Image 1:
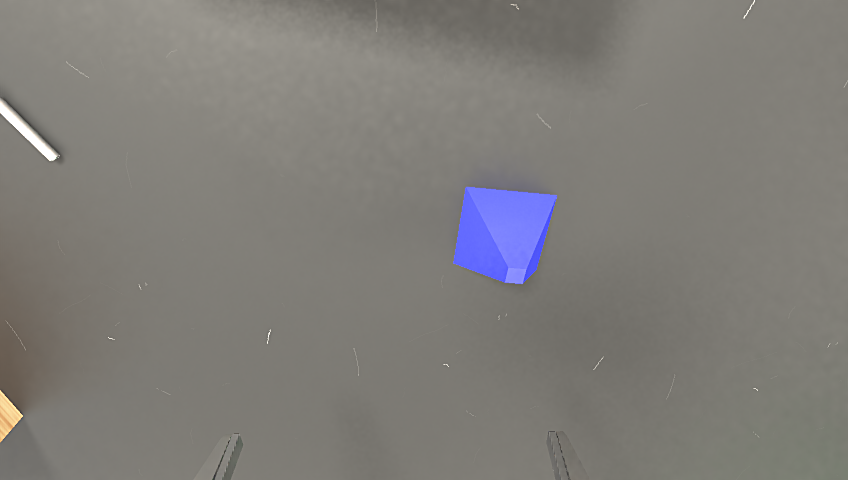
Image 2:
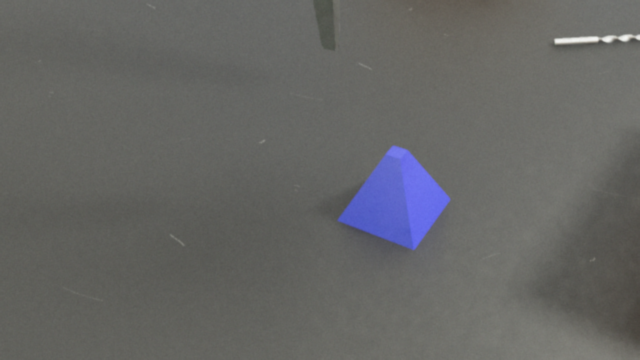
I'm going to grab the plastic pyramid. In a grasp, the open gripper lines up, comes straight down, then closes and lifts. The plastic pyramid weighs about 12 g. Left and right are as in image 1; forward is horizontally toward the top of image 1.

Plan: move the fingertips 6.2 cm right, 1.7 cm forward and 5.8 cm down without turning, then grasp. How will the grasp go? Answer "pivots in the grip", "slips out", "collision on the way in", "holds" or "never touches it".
holds

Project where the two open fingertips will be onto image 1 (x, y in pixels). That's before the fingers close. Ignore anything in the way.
(451, 271) and (686, 269)

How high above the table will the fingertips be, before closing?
1.6 cm
